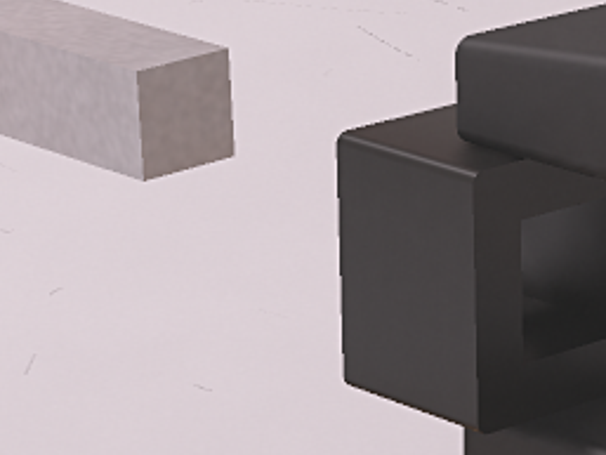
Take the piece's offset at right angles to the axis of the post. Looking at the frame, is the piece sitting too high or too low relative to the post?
Too low

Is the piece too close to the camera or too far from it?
Too close

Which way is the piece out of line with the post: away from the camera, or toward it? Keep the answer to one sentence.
It is out of line toward the camera.

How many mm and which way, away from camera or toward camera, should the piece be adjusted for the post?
3 mm away from the camera.
